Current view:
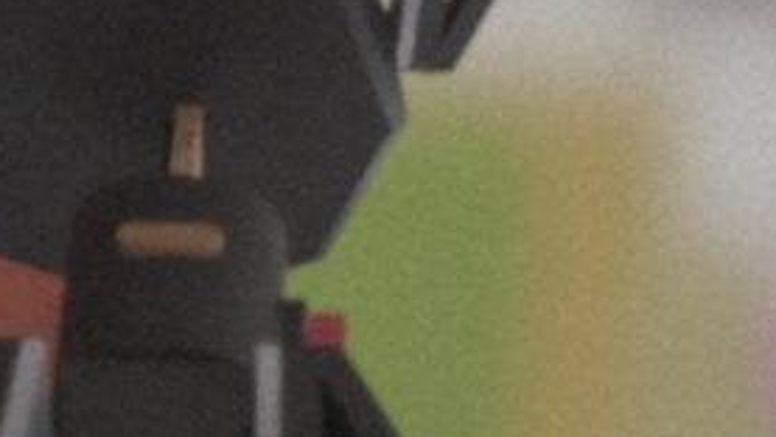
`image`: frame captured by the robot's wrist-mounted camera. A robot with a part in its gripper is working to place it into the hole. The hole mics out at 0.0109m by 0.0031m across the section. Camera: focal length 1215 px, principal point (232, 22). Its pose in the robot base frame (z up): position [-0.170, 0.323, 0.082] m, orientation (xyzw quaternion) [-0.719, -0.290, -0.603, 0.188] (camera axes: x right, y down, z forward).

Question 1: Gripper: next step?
Shift the part 3.0 mm away from the viewer. Then push it straight in.
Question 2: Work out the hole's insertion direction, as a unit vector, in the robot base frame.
[0.34, 0.92, -0.19]
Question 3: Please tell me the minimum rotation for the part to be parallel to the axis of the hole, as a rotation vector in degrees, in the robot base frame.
[0, 0, 0]
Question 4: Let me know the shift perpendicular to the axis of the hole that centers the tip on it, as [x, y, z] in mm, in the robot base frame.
[2.7, -1.2, -0.7]
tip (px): (189, 151)
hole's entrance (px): (183, 176)
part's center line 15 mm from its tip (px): (177, 276)
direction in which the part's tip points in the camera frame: [0.03, -0.49, 0.87]
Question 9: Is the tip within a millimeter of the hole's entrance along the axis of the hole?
yes
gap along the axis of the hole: 0.6 mm
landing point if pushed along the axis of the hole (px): (190, 147)
